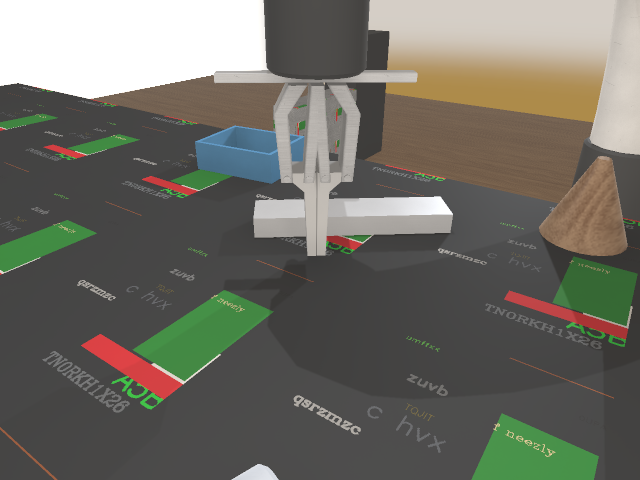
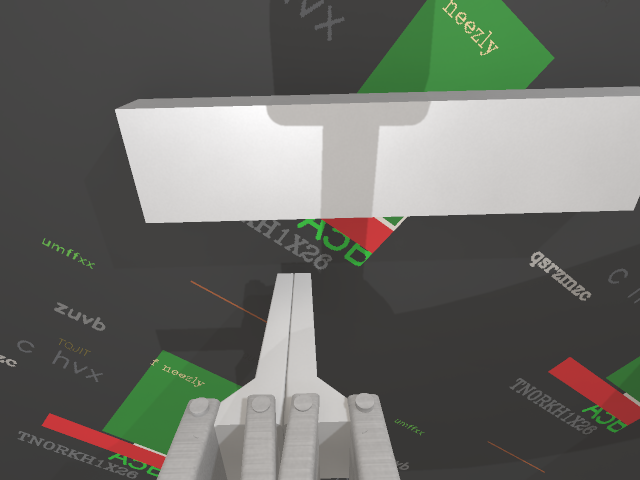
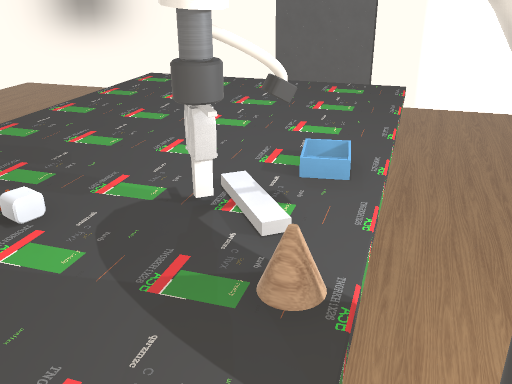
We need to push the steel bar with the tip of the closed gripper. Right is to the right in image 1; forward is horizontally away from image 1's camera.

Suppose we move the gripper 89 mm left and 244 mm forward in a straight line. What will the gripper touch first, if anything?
The steel bar
